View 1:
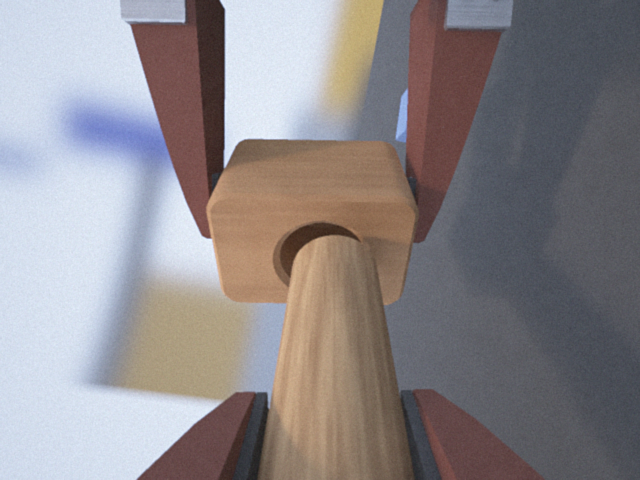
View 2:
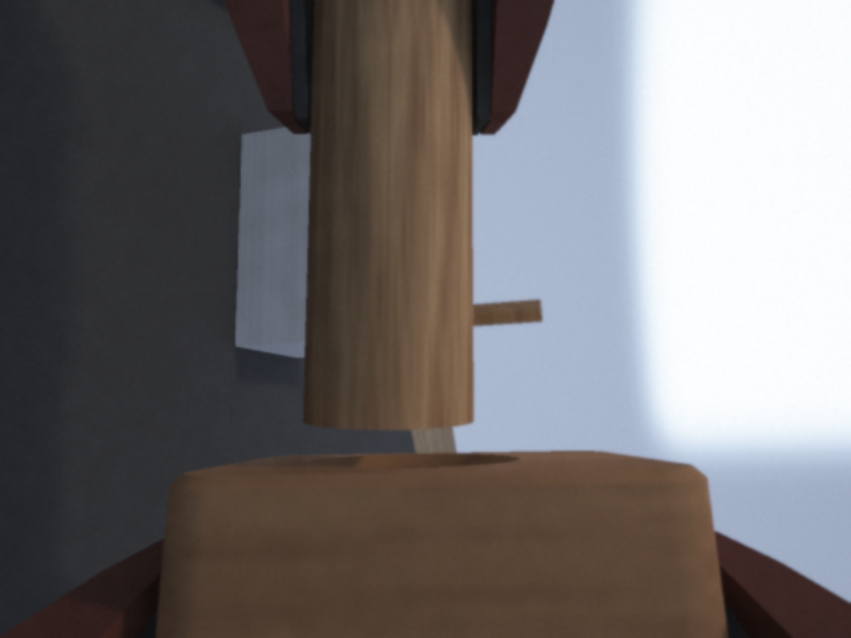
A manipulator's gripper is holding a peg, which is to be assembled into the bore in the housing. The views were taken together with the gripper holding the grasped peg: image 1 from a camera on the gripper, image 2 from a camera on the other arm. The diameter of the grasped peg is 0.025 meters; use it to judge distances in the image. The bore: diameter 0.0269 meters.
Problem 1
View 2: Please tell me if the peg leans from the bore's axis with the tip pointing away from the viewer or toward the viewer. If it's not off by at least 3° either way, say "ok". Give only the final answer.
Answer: Away
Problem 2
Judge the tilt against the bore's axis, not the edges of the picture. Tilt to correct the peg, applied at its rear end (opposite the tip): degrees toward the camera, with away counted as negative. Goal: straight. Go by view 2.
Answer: -6°
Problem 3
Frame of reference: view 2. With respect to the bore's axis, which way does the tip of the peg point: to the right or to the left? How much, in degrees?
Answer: Left, 1°
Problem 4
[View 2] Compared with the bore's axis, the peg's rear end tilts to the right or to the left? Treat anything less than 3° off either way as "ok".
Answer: ok
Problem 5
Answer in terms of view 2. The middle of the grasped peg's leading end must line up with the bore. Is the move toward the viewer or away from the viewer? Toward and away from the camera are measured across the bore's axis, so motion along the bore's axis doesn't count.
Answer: Away
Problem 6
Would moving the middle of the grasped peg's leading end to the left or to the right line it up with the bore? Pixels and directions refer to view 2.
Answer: Right
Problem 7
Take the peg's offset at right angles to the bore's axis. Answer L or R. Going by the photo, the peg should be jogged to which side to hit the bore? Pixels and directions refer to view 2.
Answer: R
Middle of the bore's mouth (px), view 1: [322, 262]
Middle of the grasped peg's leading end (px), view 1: [334, 272]
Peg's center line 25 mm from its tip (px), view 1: [334, 332]
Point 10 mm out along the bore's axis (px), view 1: [322, 284]
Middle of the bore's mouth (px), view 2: [414, 459]
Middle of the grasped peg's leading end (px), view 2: [389, 420]
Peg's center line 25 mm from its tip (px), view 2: [391, 254]
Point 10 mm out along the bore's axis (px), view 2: [413, 391]
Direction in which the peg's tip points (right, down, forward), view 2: [0.00, 1.00, -0.10]
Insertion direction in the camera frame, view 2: [0.02, 0.98, -0.21]
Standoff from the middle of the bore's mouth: 5.8 mm
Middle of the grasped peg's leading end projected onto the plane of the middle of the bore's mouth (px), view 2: [389, 460]
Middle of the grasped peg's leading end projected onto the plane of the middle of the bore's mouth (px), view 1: [334, 259]
